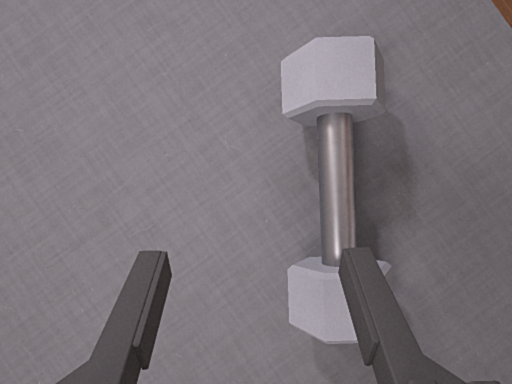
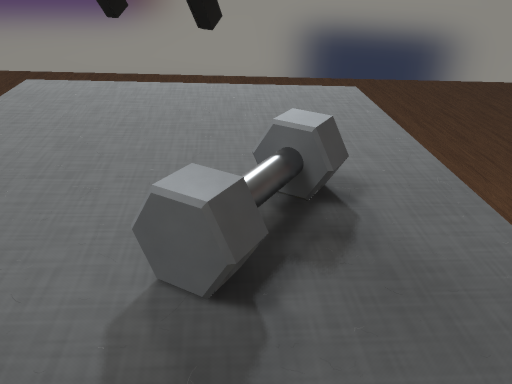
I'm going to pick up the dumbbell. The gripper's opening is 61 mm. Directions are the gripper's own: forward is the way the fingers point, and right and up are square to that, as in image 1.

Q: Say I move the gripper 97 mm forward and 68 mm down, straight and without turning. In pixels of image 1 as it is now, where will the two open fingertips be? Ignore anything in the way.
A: [211, 231] and [297, 229]

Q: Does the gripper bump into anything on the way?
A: Yes
